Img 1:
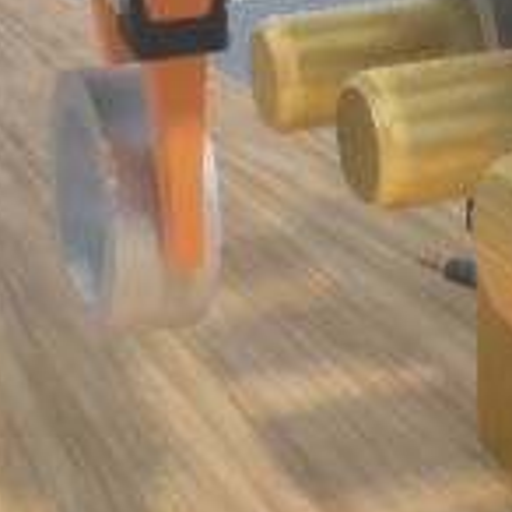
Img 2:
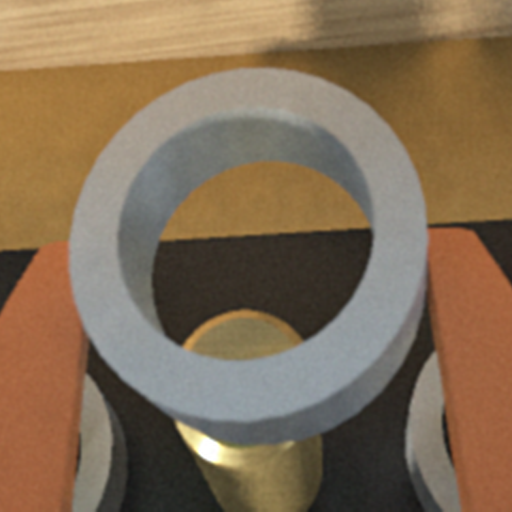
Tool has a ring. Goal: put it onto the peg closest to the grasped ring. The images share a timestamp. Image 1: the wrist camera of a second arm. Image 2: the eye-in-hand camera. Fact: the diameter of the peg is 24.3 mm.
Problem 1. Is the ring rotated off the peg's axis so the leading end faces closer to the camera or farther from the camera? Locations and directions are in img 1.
Farther
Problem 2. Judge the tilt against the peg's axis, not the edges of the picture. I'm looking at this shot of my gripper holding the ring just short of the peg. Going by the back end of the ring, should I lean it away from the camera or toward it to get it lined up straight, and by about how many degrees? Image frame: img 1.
Away from the camera, 6°
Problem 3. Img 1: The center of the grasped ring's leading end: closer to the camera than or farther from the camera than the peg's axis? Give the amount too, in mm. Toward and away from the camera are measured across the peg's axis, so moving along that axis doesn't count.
Farther, 7.4 mm
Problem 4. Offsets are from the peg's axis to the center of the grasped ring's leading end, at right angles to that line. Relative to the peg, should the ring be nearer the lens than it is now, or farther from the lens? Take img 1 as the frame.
Nearer
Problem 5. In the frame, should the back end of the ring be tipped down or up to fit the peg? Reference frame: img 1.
down
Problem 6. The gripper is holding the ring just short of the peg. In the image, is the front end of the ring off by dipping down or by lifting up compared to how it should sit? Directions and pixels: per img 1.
down
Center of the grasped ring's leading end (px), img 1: (176, 194)
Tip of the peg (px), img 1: (357, 144)
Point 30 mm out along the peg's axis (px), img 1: (185, 172)
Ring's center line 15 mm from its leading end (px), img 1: (90, 203)
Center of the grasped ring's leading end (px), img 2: (263, 267)
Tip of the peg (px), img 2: (241, 380)
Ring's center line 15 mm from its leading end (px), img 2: (246, 228)
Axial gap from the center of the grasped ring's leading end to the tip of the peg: 30.6 mm
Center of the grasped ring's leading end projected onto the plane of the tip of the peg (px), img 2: (276, 343)
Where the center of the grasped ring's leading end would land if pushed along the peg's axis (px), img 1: (345, 166)
